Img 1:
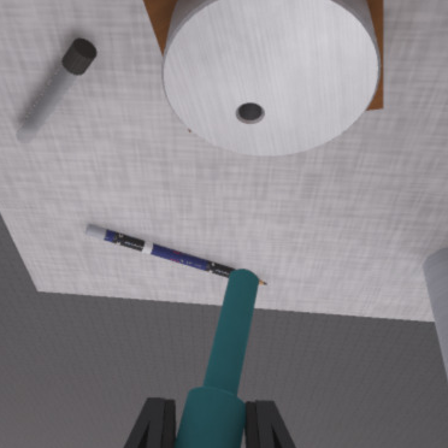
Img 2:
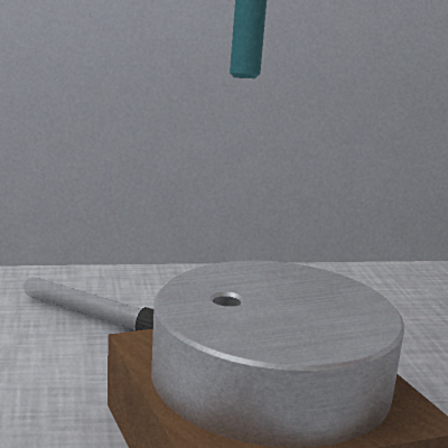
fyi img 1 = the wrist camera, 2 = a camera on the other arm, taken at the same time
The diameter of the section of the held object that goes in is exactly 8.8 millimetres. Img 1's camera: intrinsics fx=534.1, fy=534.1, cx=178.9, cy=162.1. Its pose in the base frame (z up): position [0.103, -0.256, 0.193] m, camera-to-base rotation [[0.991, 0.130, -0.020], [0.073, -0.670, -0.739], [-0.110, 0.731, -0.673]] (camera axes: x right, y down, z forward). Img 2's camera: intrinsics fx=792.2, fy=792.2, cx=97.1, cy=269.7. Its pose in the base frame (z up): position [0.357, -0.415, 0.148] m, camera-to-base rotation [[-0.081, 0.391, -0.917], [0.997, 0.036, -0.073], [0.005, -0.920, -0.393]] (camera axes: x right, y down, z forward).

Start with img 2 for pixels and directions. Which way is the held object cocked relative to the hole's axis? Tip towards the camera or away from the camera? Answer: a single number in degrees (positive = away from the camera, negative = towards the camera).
-9
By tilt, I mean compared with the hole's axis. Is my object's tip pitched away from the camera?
No.
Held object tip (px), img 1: (245, 274)
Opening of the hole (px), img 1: (250, 113)
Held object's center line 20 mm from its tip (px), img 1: (231, 337)
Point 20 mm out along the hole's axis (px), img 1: (249, 151)
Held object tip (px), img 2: (244, 78)
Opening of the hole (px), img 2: (227, 299)
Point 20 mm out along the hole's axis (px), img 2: (231, 241)
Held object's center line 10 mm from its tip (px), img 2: (247, 42)
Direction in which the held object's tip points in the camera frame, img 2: [-0.04, 0.97, 0.24]
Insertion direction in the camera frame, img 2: [0.00, 0.92, 0.39]
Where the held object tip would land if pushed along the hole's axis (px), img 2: (227, 299)
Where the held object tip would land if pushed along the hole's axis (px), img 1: (250, 113)
